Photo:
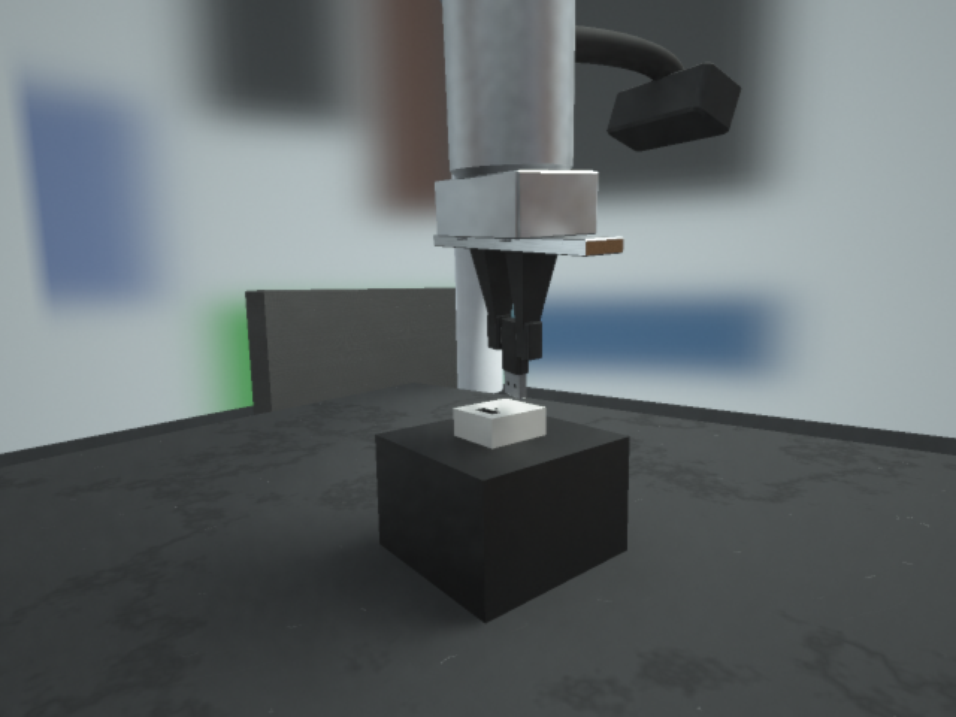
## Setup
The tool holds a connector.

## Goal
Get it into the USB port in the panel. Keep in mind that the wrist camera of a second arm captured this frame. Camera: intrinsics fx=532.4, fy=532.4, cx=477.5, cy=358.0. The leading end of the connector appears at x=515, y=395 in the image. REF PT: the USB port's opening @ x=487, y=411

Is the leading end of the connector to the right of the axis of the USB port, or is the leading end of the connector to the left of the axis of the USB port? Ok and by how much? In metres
Right, 0.0134 m

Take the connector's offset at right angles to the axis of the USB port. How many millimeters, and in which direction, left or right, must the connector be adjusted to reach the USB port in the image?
13.4 mm, left

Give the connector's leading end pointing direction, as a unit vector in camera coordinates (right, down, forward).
[0.03, 0.96, 0.26]

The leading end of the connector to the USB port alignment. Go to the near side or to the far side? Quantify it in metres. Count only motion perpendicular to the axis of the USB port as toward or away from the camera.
Unclear from this view: probably between 0.0120 m to the near side and 0.0020 m to the far side. A closer look or another angle would help.

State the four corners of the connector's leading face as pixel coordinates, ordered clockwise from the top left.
x=504, y=392, x=512, y=390, x=527, y=397, x=519, y=399

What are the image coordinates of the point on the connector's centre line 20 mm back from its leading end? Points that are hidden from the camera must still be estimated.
x=515, y=354

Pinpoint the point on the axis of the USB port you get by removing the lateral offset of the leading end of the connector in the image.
x=487, y=396

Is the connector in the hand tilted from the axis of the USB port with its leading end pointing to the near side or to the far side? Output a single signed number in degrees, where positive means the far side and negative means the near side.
8

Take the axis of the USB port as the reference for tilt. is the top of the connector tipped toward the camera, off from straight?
yes

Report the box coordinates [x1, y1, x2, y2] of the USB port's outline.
[475, 408, 500, 414]

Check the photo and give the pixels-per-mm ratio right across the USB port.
2.1

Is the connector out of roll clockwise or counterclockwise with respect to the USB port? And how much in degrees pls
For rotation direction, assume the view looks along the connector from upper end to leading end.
Unclear from this view: probably between 9° clockwise and 19° counterclockwise. A closer look or another angle would help.

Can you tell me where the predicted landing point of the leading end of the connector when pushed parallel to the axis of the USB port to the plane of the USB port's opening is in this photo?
x=515, y=409

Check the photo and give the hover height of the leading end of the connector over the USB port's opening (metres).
0.0073 m
